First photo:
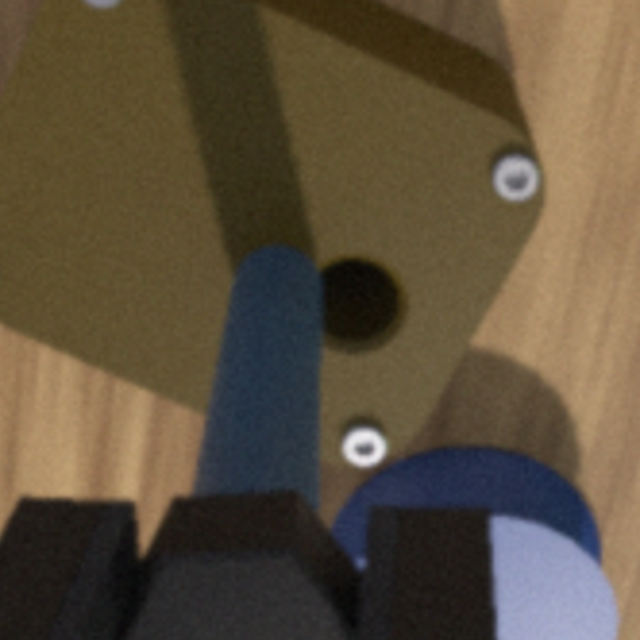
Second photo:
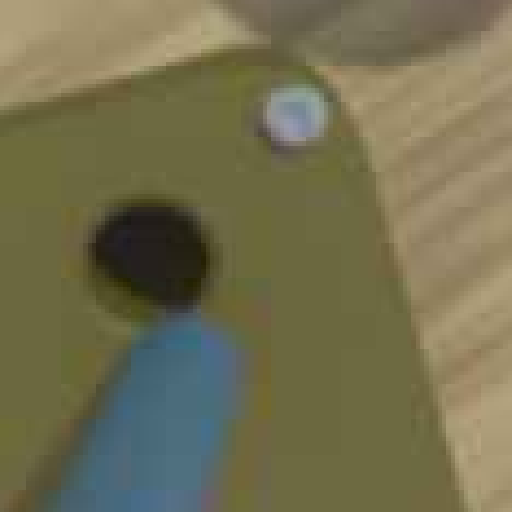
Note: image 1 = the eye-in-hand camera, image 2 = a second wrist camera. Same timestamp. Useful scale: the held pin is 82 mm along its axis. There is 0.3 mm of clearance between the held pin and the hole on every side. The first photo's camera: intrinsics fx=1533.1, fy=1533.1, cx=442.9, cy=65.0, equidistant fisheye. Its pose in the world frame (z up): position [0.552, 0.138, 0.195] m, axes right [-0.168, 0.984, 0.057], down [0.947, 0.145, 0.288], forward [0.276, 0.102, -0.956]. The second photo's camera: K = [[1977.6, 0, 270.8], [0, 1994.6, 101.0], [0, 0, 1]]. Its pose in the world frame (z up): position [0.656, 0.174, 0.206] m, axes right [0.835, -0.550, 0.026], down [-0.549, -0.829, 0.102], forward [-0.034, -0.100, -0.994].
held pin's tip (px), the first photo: [277, 288]
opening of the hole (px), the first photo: [353, 304]
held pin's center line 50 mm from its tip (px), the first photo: [258, 463]
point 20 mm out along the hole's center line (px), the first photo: [353, 383]
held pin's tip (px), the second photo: [184, 371]
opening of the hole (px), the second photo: [147, 267]
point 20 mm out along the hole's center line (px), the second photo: [138, 313]
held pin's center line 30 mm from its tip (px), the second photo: [137, 496]
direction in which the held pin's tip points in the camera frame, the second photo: [0.08, -0.18, 0.98]
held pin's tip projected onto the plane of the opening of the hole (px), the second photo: [185, 364]
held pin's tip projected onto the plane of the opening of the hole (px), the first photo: [278, 278]
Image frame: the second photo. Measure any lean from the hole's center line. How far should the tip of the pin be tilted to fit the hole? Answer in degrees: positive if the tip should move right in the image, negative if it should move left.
-5.8°
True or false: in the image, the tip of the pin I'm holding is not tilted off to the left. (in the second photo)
True
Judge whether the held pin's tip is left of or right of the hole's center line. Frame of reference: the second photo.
right
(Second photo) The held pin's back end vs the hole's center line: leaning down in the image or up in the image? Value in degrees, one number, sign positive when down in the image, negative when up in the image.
4.3
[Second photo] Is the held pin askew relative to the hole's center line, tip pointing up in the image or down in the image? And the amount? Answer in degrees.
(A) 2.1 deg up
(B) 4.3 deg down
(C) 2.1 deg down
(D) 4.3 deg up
D
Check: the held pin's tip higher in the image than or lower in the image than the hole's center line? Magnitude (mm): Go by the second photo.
lower, 8.9 mm
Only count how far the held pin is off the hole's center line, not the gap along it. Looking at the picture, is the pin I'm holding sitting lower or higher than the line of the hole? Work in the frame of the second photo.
lower
